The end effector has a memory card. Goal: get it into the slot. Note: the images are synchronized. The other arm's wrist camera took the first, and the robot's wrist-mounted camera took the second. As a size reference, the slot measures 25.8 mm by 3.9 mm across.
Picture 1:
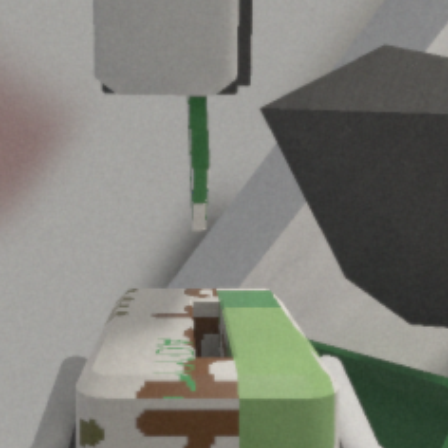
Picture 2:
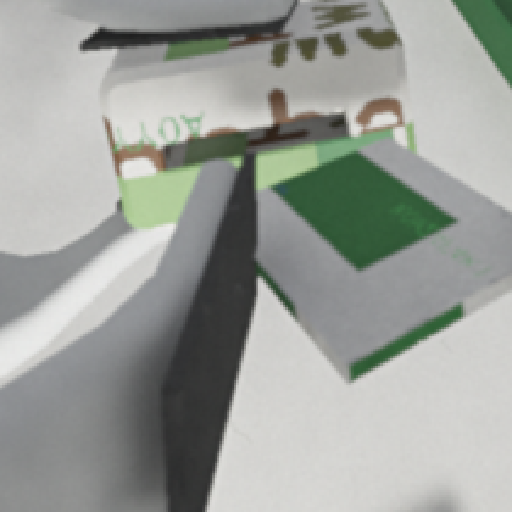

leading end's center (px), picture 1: [199, 203]
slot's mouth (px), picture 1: [209, 323]
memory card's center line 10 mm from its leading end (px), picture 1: [196, 135]
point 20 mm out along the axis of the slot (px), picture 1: [209, 158]
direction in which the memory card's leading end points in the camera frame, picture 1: [0.03, 0.92, -0.39]
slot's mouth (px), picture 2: [257, 141]
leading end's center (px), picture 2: [307, 177]
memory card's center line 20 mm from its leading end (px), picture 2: [392, 249]
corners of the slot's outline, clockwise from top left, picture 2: [160, 146], [346, 112], [350, 137], [166, 171]
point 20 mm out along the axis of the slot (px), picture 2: [255, 223]
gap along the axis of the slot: 14.0 mm
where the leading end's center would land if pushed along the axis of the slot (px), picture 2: [302, 126]
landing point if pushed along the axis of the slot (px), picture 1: [199, 310]

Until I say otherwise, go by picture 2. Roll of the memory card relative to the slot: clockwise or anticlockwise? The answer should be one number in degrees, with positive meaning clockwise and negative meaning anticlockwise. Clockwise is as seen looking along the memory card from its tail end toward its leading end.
0

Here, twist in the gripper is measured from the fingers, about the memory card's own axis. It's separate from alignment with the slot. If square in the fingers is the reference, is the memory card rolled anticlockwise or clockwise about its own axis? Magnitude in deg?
11 degrees anticlockwise

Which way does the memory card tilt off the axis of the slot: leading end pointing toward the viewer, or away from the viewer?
away

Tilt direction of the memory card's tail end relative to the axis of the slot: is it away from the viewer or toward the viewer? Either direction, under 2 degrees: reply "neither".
toward

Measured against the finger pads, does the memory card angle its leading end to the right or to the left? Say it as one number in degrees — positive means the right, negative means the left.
-32

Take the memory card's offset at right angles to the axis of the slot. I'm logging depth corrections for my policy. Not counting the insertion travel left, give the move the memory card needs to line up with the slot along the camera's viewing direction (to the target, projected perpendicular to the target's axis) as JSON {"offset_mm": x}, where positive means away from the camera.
{"offset_mm": 1.8}

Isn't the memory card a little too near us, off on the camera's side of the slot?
Yes

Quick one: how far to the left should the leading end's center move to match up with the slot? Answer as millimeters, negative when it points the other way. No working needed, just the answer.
6.3

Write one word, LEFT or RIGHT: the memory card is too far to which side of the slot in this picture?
RIGHT
